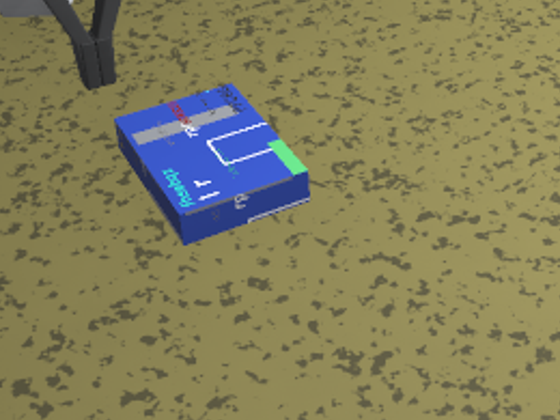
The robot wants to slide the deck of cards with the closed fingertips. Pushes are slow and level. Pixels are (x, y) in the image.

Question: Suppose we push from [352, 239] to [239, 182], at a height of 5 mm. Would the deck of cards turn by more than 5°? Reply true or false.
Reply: false
